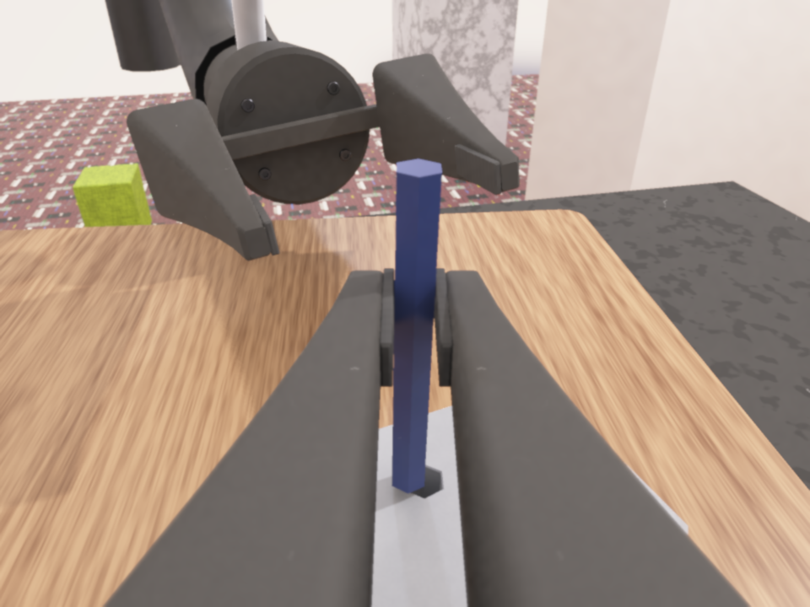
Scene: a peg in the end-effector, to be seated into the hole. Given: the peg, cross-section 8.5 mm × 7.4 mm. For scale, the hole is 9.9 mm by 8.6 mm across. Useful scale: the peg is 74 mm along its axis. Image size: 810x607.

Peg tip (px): [407, 478]
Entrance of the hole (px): [423, 480]
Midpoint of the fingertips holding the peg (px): [414, 287]
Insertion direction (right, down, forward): [0.00, 0.84, 0.54]
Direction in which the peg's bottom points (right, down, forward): [-0.02, 0.84, 0.54]
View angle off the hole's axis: 41°
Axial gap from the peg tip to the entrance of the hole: 1.8 mm
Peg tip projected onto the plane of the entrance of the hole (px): [407, 484]
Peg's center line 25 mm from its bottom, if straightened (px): [408, 395]
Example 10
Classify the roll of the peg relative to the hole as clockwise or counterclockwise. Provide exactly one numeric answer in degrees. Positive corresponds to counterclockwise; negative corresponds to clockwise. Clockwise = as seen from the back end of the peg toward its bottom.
-2
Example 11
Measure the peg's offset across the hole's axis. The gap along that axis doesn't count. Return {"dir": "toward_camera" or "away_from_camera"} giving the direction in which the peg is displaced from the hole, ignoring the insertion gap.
{"dir": "toward_camera"}
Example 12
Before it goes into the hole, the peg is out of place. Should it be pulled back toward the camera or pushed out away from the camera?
Pushed out
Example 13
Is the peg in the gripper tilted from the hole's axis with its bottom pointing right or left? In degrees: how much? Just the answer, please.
1° left
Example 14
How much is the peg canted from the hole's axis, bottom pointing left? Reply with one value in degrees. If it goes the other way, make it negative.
1
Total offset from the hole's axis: 3.7 mm
